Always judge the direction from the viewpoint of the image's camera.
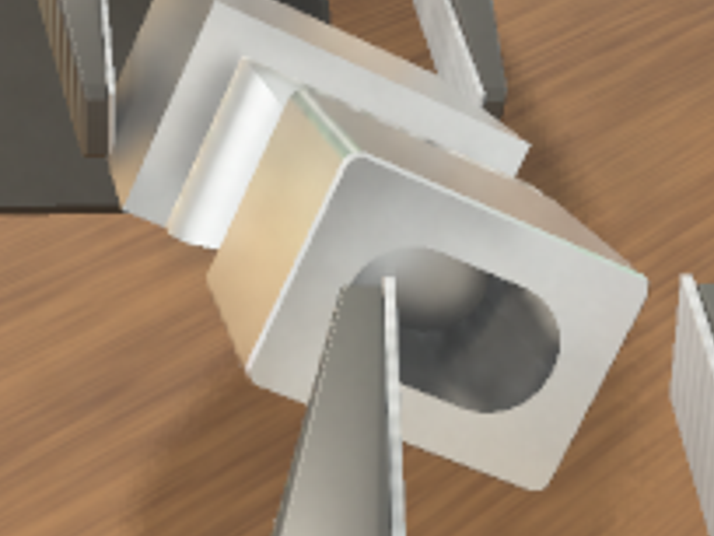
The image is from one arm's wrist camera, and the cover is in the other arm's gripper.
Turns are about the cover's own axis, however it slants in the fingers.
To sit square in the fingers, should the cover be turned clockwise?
No
